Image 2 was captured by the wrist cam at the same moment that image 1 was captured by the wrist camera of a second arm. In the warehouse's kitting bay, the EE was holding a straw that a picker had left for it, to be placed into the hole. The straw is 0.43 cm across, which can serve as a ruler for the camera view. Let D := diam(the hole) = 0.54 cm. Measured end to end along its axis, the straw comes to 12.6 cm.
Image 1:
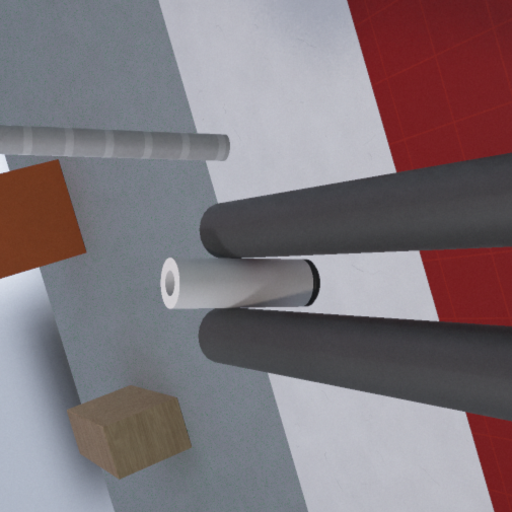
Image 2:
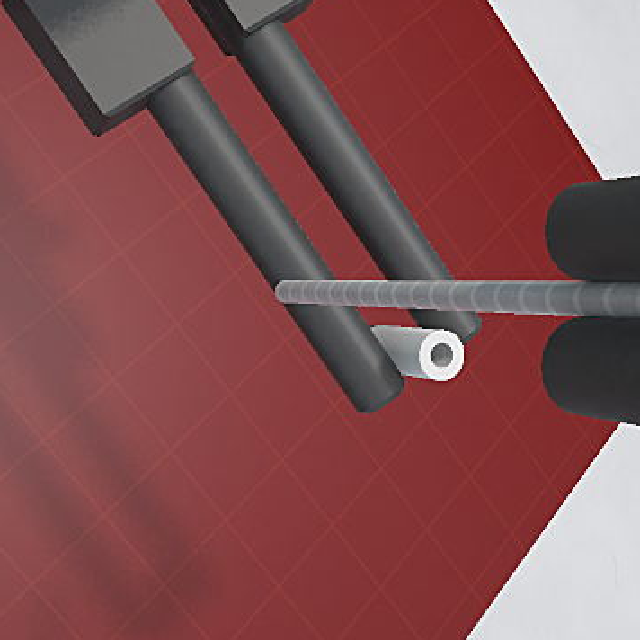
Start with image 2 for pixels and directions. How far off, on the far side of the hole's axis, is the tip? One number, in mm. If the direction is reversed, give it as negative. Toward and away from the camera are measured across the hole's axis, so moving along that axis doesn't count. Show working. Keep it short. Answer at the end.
Image 2: tip at [285, 291], hole at [441, 355]
Image 1: tip at [224, 147], hole at [169, 283]
Let g be the gap along the axis, d the offset away from image 2's camera, and s the offset downward in image 2
s ≈ -10.2 mm
In image 2 it looks -32.0 mm out along the axis: 0.46 g + 0.89 d + 0.04 s = -32.0
In image 1 it looks -9.0 mm out along the axis: 0.93 g + 0.23 d + 0.28 s = -9.0
Solving: g = 2.5 mm, d = -36.8 mm
So: -36.8
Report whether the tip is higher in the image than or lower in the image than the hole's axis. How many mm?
Higher, 10.2 mm
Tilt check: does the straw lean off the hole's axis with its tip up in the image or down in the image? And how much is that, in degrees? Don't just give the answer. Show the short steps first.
Tip at [285, 291]
50 mm back along its center line: [401, 294]
If it were straight, that would be at [393, 294]
The difference has a component of 1.0 px up in the image
At about 6.26 px/mm, that's 1.0 / 6.26 = 0.2 mm
Its rear end leans asin(0.2 / 50) = 0° that way
So: 0°
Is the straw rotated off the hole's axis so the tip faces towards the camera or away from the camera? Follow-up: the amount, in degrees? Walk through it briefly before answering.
Tip at [285, 291]
50 mm back along its center line: [401, 294]
If it were straight, that would be at [393, 294]
The difference has a component of 7.8 px away from the camera
At about 5.66 px/mm, that's 7.8 / 5.66 = 1.4 mm
Its rear end leans asin(1.4 / 50) = 2° that way, so its tip points towards the camera
So: Towards, 2°
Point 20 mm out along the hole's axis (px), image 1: [76, 283]
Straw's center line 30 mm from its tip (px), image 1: [42, 141]
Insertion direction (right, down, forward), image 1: [0.95, 0.00, 0.32]
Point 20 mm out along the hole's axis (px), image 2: [488, 361]
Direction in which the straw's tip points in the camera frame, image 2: [-0.47, 0.00, 0.88]
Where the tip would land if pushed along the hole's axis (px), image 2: [280, 291]
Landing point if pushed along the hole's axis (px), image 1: [239, 148]
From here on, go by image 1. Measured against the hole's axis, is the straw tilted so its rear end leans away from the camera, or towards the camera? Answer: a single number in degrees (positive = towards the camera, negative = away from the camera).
-1
